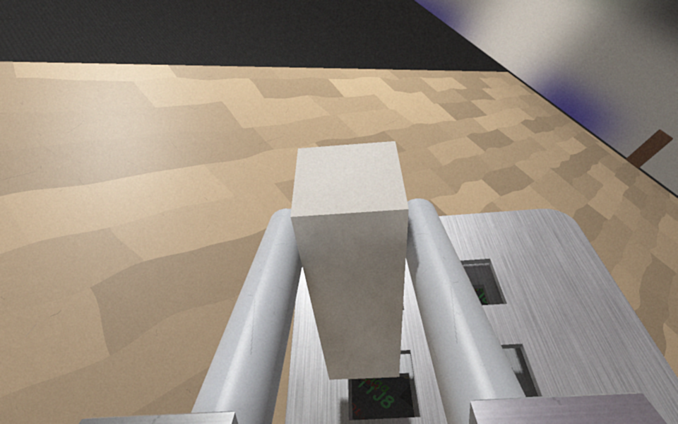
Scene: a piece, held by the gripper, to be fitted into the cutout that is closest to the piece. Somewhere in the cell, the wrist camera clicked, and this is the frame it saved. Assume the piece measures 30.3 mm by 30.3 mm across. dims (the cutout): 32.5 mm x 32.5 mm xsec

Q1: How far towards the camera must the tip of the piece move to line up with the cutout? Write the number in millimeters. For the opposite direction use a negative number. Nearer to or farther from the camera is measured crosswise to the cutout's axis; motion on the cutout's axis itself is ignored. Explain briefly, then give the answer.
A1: Tip at (362, 345), cutout at (381, 383)
Gap along the axis ≈ 22.6 mm
Pushed straight in, it lands at (364, 368)
Its miss has a component of 15.8 px away from the camera
Scale that way ≈ 2.01 px/mm
Offset = 15.8 / 2.01 = 7.9 mm
=> 7.9
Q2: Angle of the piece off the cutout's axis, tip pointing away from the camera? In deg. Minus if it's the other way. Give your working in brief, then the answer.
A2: If it were straight, the piece would be seen about 29° from end-on
It's seen about 27° from end-on
Its rear end leans 29 - 27 = 2° towards the camera, so its tip points away from the camera
=> 2
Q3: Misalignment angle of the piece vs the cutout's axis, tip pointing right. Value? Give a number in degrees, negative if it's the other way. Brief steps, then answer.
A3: Tip at (362, 345)
50 mm back along its center line: (356, 281)
If it were straight, that would be at (354, 278)
The difference has a component of 1.6 px right
At about 2.68 px/mm, that's 1.6 / 2.68 = 0.6 mm
Its rear end leans asin(0.6 / 50) = 1° that way, so its tip points left
=> -1
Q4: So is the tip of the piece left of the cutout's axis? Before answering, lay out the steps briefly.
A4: Tip at (362, 345), cutout at (381, 383)
Gap along the axis ≈ 22.6 mm
Pushed straight in, it lands at (364, 368)
Its miss has a component of 15.4 px left
Scale that way ≈ 2.04 px/mm
Offset = 15.4 / 2.04 = 7.5 mm
=> yes
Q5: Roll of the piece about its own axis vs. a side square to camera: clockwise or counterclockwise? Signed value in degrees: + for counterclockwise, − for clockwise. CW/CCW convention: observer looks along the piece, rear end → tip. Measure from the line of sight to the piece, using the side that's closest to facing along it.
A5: -2
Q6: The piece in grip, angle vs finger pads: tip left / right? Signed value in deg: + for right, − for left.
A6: -1
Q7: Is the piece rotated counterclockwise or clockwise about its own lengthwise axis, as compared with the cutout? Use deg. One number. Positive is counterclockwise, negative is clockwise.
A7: 0
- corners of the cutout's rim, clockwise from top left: (347, 353), (410, 349), (420, 417), (348, 420)
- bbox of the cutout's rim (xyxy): [347, 349, 420, 420]
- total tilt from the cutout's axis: 2°
